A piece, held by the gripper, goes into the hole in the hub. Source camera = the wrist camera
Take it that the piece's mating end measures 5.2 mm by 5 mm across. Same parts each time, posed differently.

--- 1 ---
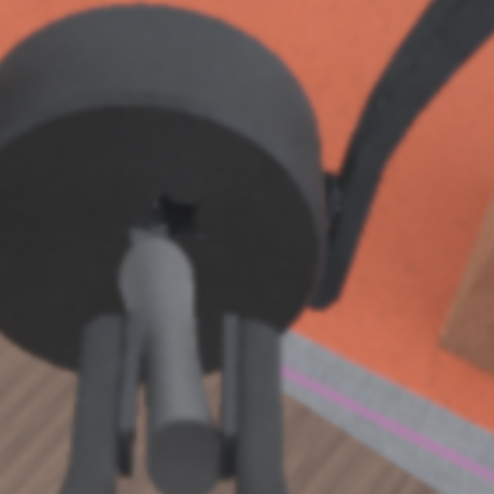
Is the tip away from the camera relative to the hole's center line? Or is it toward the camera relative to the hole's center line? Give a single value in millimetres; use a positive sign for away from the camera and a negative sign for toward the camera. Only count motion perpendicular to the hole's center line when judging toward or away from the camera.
-0.4
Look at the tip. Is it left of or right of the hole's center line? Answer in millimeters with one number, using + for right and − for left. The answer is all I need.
-2.0
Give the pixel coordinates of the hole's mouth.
(172, 219)
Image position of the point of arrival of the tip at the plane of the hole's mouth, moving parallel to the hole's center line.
(152, 214)

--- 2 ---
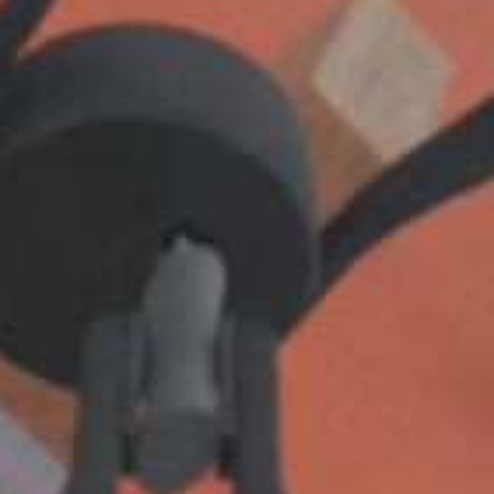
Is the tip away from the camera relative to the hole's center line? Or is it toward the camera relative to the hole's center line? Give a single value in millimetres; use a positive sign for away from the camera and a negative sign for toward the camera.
-2.9
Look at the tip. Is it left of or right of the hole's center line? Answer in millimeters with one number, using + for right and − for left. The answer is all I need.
0.2
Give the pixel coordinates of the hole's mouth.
(184, 247)
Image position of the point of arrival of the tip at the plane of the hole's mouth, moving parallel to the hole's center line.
(185, 223)

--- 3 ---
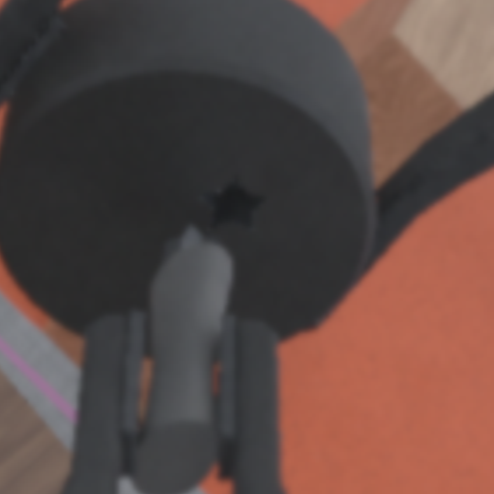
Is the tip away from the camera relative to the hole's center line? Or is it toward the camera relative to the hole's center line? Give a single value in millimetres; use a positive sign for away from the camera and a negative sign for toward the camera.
3.0
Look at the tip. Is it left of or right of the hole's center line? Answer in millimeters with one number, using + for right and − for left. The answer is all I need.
-3.4
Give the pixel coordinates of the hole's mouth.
(233, 205)
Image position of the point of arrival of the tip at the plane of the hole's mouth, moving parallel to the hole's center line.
(195, 229)

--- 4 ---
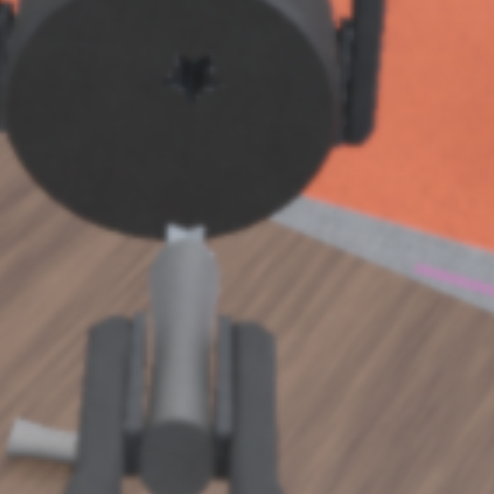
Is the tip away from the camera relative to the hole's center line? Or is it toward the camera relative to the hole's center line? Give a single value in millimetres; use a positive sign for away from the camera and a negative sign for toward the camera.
0.0
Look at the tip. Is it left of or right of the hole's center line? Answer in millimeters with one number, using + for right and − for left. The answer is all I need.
0.0
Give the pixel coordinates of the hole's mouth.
(192, 76)
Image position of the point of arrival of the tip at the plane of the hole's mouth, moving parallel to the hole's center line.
(192, 76)

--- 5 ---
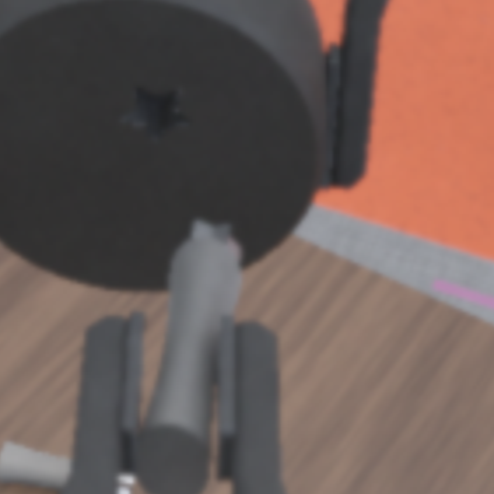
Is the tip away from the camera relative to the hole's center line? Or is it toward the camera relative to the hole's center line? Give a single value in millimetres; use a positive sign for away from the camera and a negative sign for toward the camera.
8.1
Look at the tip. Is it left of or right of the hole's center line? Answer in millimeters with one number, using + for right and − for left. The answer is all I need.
6.2
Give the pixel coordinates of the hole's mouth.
(156, 112)
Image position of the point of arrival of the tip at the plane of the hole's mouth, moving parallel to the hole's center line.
(216, 187)
